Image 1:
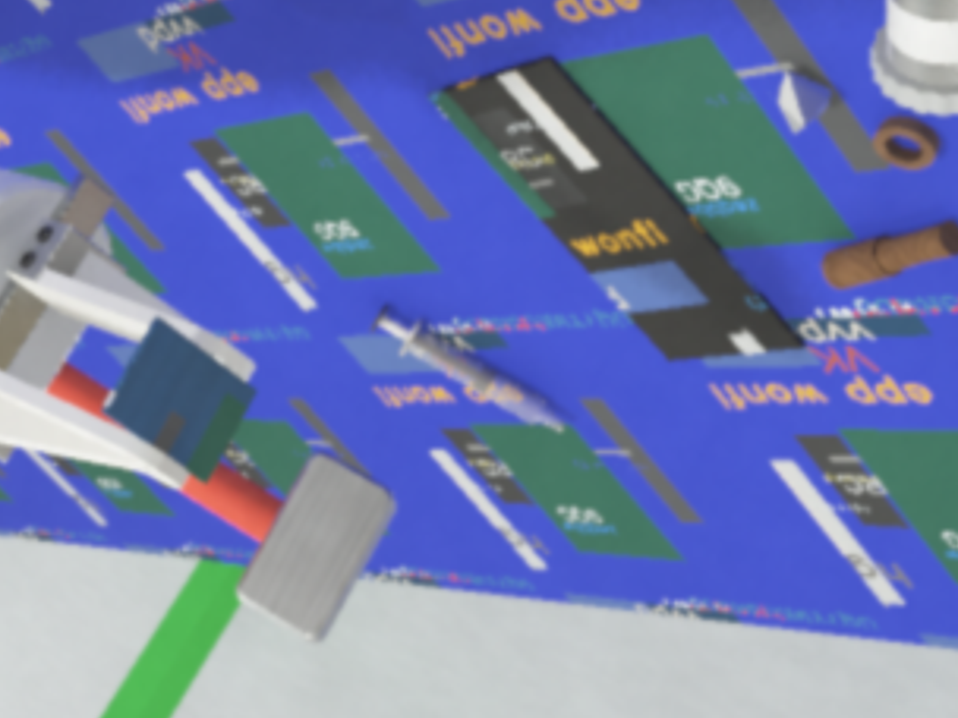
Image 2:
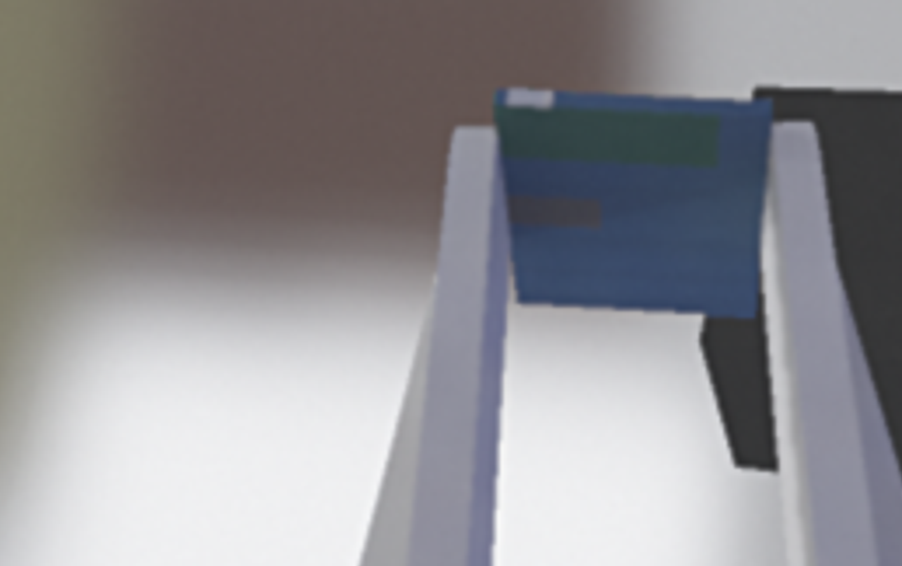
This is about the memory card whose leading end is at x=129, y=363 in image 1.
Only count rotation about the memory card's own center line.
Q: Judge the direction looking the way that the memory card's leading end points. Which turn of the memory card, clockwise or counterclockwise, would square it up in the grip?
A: Counterclockwise

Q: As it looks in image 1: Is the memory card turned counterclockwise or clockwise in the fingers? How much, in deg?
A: Counterclockwise, 4°

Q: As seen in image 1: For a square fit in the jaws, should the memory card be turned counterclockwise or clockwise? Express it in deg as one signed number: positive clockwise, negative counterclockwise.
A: 4
